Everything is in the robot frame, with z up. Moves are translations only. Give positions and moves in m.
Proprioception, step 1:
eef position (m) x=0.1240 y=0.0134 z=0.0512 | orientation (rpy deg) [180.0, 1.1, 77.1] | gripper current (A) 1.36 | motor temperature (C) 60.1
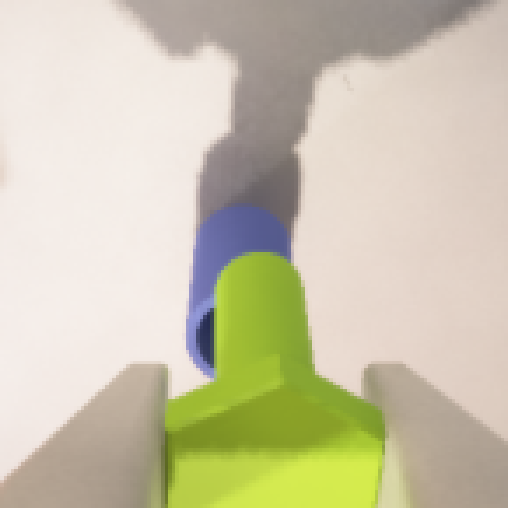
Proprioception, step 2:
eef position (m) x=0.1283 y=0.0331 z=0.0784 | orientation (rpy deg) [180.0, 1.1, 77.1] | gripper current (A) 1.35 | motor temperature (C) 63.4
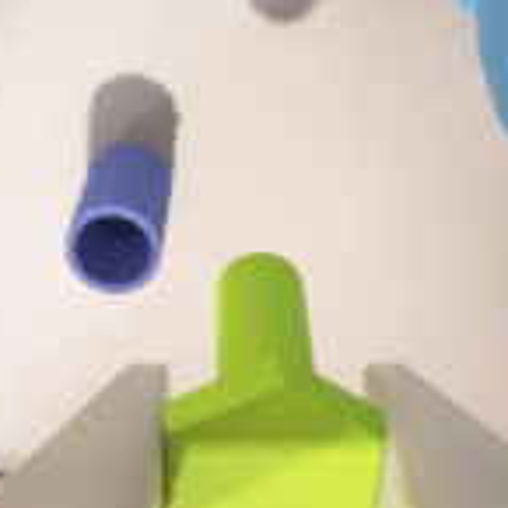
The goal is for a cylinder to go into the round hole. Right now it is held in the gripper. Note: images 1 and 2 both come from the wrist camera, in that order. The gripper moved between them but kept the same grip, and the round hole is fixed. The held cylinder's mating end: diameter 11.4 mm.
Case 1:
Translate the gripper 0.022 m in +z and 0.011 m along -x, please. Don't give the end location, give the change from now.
x=-0.0110 y=0.0000 z=0.0220
